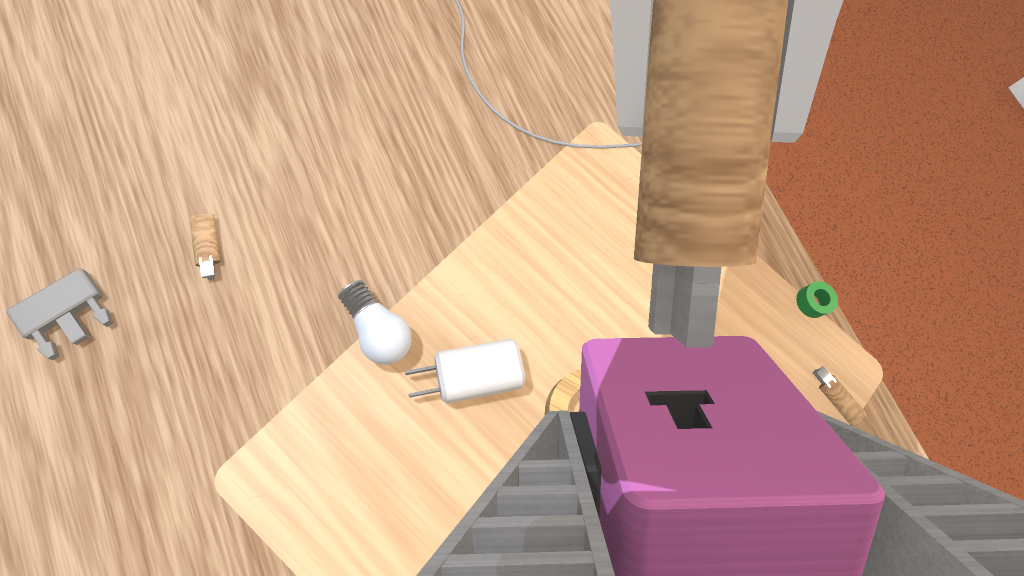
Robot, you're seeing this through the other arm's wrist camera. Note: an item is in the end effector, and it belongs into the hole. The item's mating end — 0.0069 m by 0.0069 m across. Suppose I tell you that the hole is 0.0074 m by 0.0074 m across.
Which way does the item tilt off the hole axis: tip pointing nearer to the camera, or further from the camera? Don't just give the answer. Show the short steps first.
If it were straight, the item would be seen about 64° from end-on
It's seen about 73° from end-on
Its back end leans 73 - 64 = 9° further from the camera, so its tip points nearer to the camera
Answer: Nearer
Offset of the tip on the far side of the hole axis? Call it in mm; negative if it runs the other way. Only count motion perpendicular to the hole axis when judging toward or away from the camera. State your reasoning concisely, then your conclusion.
Tip at (687, 338), hole at (684, 408)
Gap along the axis ≈ 10.8 mm
Pushed straight in, it lands at (677, 418)
Its miss has a component of 10.4 px nearer to the camera
Scale that way ≈ 4.58 px/mm
Offset = 10.4 / 4.58 = 2.3 mm
Answer: -2.3
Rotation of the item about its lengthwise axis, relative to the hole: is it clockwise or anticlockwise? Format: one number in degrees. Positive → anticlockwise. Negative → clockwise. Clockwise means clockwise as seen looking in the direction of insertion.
4
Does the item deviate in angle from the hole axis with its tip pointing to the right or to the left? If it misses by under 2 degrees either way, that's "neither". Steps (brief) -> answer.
Tip at (687, 338)
30 mm back along its center line: (714, 55)
If it were straight, that would be at (721, 52)
The difference has a component of 6.5 px to the left
At about 10.76 px/mm, that's 6.5 / 10.76 = 0.6 mm
Its back end leans asin(0.6 / 30) = 1° that way, so its tip points to the right
Answer: neither
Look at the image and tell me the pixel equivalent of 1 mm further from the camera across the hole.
4.5
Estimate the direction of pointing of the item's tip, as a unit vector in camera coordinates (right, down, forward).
[-0.03, 0.97, 0.23]
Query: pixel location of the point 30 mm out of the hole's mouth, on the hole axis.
(715, 164)
